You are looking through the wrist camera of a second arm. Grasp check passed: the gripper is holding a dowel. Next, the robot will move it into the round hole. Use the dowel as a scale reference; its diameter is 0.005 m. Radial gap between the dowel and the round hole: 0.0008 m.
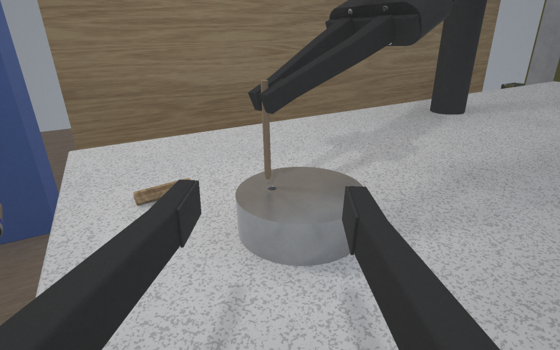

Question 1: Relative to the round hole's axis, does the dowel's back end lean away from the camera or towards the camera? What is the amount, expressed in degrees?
0°
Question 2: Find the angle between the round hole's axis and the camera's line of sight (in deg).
65
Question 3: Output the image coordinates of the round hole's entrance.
(272, 188)
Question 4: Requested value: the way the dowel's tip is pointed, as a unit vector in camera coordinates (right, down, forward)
[0.02, 0.93, 0.38]
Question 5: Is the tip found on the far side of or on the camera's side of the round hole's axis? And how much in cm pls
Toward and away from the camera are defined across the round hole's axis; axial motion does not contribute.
0.35 cm to the far side
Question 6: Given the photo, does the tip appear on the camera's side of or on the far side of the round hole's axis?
Far side
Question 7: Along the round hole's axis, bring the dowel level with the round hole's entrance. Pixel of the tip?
(268, 186)
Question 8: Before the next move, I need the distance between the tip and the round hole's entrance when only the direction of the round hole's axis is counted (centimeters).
0.65
